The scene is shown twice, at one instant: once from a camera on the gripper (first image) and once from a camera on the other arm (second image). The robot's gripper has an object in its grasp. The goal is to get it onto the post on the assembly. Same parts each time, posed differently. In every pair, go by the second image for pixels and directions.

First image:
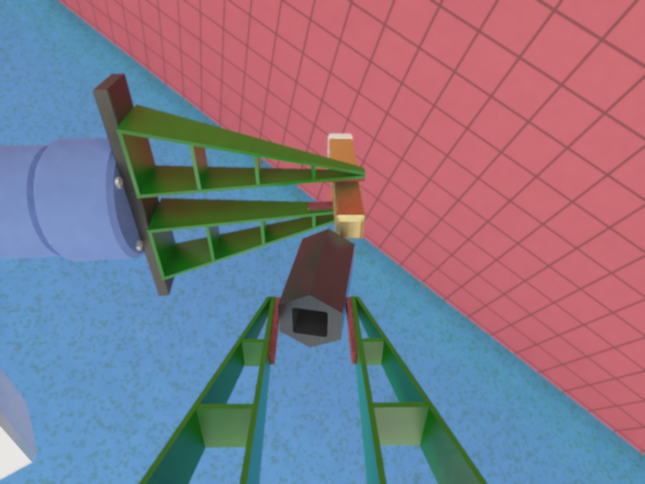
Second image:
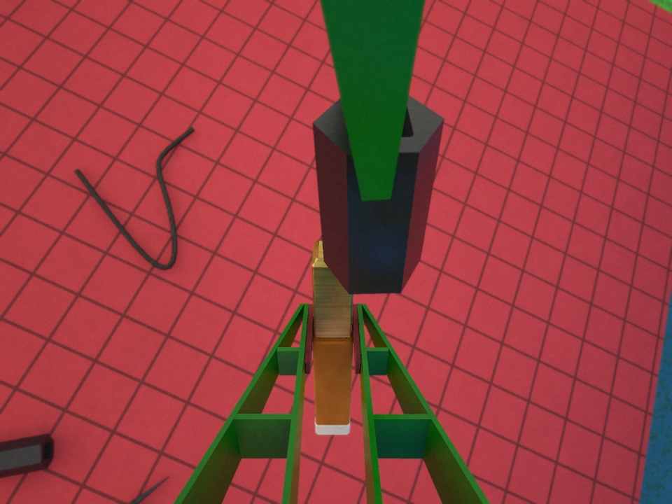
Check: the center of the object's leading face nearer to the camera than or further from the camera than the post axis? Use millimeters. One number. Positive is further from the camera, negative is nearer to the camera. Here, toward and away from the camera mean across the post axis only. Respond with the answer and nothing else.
-9.1
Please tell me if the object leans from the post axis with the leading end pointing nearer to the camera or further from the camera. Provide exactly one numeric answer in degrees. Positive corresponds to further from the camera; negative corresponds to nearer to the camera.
11
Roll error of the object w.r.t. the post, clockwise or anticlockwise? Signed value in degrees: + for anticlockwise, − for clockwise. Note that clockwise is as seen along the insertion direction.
0
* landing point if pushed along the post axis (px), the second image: (371, 269)
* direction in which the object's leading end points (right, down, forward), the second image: [0.03, 0.68, 0.73]

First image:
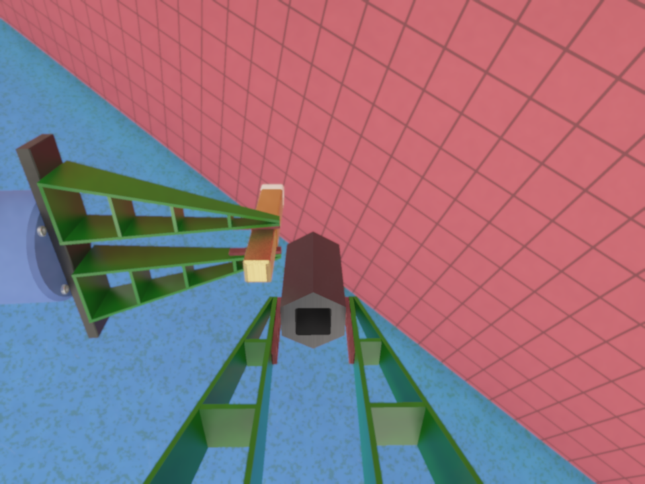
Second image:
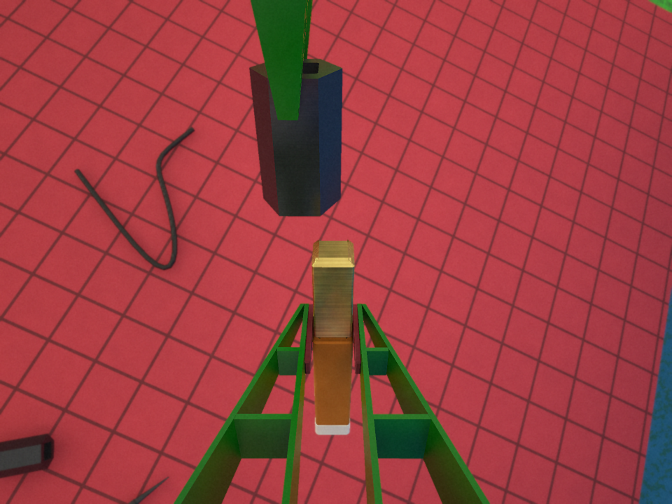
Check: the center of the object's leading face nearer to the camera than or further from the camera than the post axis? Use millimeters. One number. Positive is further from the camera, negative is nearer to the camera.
27.0
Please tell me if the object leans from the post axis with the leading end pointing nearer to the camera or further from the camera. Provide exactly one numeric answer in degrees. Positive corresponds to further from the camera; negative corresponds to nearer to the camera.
0
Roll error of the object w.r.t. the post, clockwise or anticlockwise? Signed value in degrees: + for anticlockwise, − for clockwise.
0
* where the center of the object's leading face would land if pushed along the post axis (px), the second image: (302, 204)
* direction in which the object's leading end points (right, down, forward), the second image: [-0.01, 0.80, 0.59]

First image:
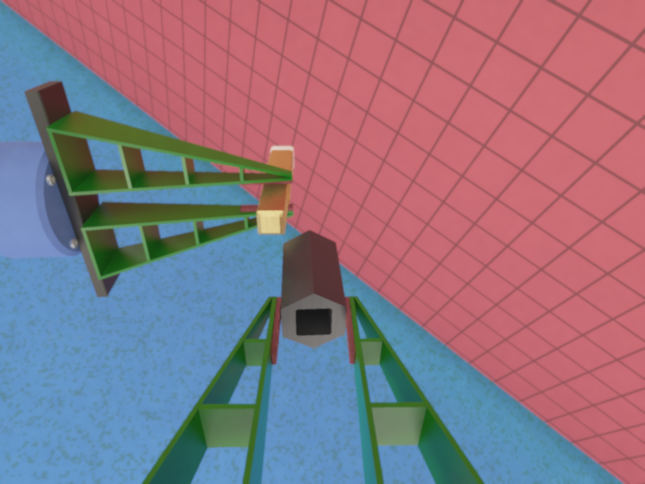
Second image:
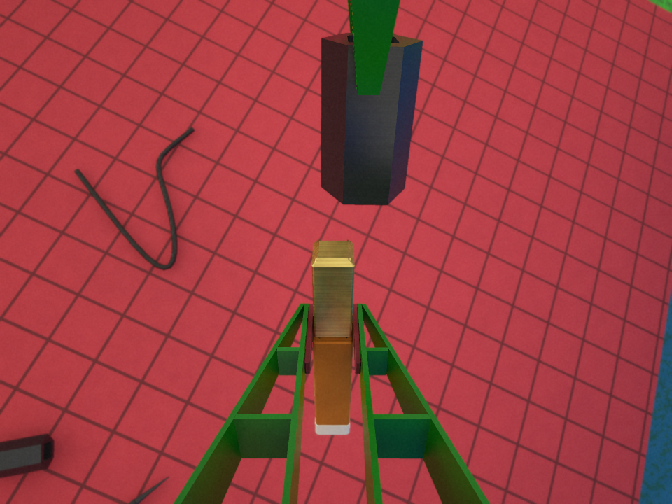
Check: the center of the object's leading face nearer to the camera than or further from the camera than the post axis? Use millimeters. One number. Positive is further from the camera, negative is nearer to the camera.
18.6
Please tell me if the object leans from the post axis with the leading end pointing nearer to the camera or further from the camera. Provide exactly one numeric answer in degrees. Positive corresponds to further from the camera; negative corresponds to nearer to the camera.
-2
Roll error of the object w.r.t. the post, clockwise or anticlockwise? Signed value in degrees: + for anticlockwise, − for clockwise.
0
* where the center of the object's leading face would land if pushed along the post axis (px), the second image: (361, 217)
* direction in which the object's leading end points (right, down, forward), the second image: [-0.02, 0.83, 0.56]

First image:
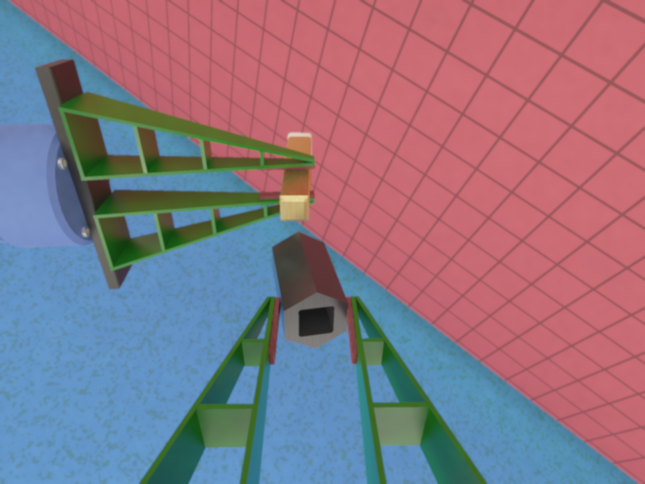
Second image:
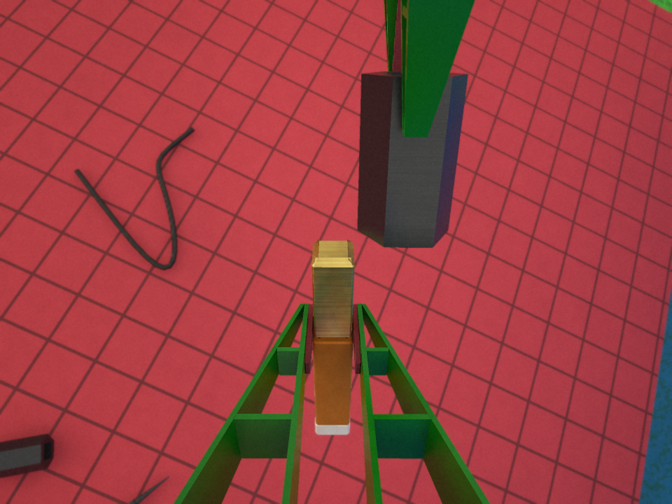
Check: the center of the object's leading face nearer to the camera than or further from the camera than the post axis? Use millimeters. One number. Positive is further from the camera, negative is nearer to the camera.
3.5
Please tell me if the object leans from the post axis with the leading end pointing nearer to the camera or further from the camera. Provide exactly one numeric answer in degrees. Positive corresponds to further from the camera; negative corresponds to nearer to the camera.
-10
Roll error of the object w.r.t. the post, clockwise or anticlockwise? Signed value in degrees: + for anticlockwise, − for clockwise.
-1
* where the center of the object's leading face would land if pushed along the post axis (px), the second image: (400, 246)
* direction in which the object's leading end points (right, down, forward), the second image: [0.00, 0.90, 0.44]

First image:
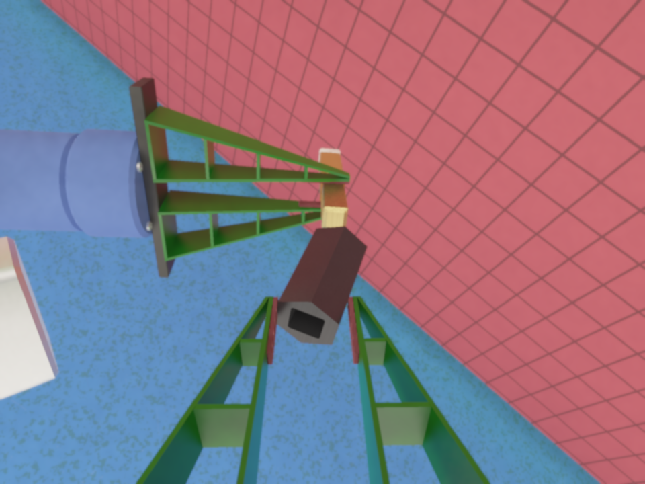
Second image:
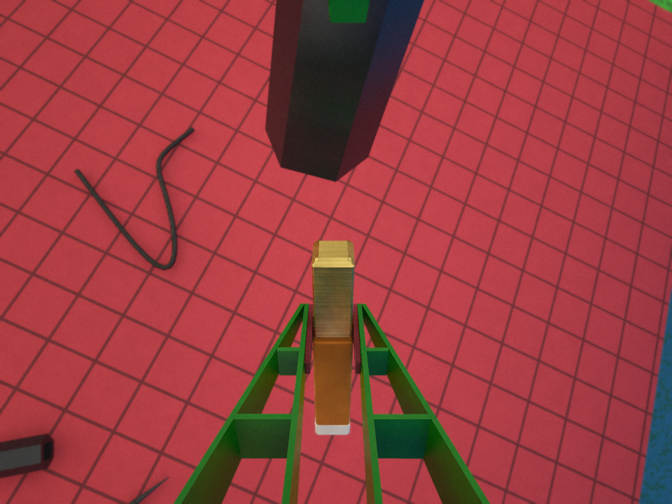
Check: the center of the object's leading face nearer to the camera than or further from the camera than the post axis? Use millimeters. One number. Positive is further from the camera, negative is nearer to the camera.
-0.2
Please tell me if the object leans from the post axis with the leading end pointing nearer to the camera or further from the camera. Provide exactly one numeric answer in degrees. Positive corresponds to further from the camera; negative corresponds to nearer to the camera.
19
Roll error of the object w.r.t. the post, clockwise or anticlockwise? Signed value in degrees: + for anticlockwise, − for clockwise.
-7
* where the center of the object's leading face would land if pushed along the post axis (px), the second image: (319, 249)
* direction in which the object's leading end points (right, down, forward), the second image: [-0.20, 0.56, 0.80]

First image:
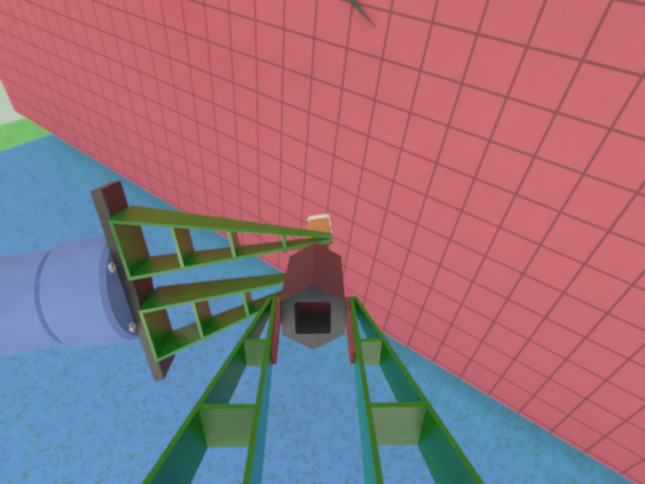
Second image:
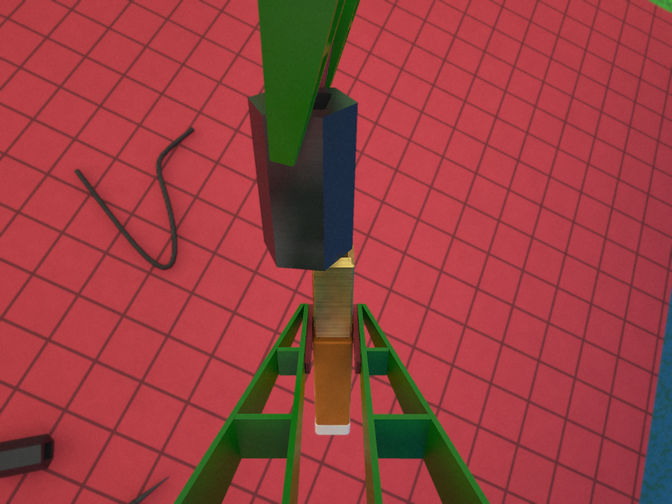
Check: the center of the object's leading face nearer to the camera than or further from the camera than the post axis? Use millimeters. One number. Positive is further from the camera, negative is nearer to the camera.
0.7
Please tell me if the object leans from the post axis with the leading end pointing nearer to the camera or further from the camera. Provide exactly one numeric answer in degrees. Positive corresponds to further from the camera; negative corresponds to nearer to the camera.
0
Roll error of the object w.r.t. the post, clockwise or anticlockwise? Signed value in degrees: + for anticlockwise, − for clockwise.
-7
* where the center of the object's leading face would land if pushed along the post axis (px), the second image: (307, 248)
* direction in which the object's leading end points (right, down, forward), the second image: [-0.01, 0.80, 0.59]
